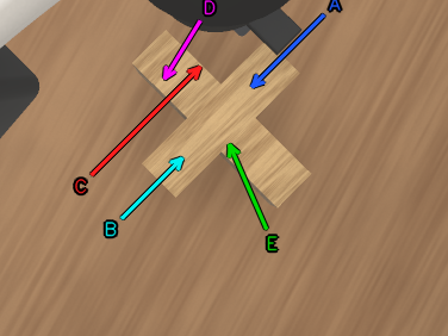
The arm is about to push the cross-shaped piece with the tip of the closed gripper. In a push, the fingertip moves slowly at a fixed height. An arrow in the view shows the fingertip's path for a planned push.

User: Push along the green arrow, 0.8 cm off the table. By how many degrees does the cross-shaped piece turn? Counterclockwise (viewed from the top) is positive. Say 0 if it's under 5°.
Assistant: 7
